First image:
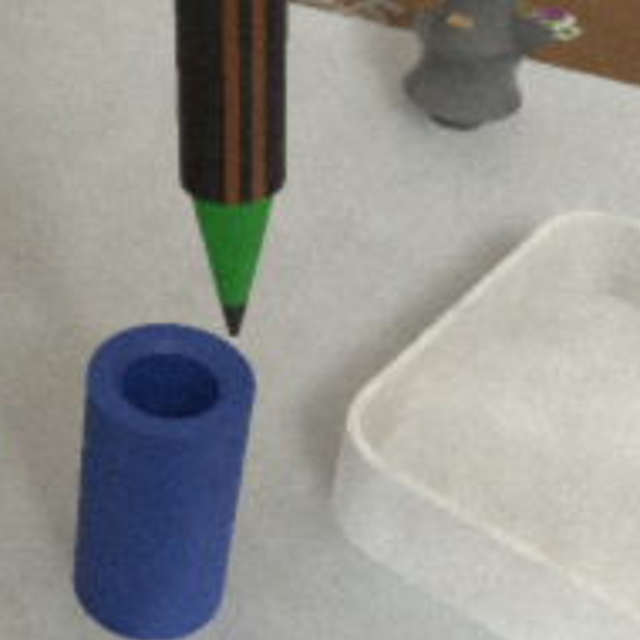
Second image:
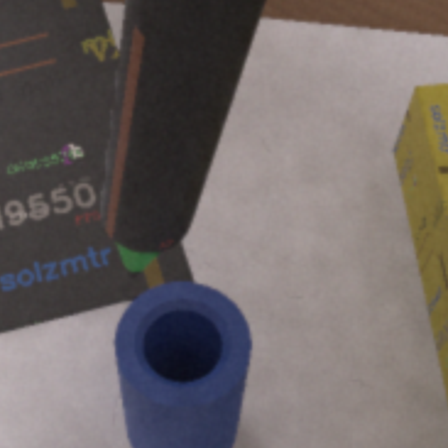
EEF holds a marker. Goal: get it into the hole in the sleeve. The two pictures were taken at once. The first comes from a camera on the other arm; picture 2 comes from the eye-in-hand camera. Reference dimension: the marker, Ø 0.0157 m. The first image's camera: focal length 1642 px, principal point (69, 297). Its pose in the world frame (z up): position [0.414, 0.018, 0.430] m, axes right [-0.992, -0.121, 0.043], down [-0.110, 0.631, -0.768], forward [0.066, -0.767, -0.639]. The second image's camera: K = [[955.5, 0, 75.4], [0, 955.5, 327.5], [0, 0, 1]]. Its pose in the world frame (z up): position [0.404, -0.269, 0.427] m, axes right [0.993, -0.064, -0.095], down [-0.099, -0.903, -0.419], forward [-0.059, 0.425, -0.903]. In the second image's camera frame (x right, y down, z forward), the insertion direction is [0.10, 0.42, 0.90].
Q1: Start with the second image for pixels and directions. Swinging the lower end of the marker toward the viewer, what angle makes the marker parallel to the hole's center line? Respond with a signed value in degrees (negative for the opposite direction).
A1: 5.6
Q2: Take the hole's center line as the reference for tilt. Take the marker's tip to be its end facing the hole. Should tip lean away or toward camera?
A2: toward
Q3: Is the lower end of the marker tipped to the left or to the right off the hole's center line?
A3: left
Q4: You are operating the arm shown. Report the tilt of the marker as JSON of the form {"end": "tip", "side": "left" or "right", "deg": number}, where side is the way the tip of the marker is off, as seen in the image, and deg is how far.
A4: {"end": "tip", "side": "left", "deg": 7.2}
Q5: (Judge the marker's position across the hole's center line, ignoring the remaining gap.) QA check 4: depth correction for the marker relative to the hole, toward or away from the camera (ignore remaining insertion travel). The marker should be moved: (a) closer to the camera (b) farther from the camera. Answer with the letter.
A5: a
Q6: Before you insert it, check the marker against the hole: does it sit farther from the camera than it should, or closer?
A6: Farther
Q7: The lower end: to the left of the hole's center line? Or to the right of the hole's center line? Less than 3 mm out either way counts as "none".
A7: left
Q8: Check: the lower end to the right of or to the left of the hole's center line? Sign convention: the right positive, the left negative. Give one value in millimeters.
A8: -9.5
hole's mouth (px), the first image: (171, 378)
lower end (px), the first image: (234, 334)
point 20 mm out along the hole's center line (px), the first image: (181, 286)
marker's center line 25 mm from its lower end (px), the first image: (232, 196)
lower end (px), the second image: (132, 274)
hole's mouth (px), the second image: (182, 342)
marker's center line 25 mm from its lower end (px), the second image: (145, 218)
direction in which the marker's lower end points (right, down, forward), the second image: [-0.03, 0.33, 0.94]
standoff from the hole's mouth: 17.7 mm
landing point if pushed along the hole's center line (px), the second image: (135, 313)
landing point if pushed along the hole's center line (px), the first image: (222, 415)
